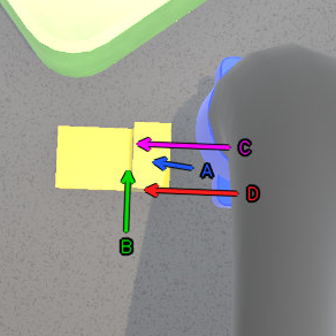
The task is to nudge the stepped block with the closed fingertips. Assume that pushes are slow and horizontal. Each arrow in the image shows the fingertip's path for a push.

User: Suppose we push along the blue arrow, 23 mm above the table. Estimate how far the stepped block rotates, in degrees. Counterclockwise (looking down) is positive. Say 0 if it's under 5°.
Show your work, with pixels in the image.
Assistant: The push goes from (191, 167) to (155, 162).
In the image, it goes mostly left.
The center of mass is at (129, 158).
The push's line passes through the center of mass.
Pushing left, through the center of mass, slides it with almost no turn.
Answer: 0
